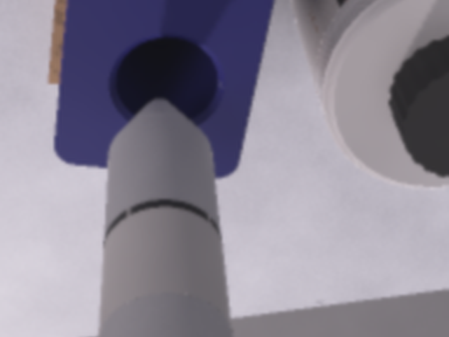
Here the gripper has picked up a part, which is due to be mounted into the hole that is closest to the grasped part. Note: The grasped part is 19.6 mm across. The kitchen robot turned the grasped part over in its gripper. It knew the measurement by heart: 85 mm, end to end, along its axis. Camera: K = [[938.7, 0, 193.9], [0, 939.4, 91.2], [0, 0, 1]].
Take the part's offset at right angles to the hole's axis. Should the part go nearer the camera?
Yes
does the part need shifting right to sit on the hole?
yes
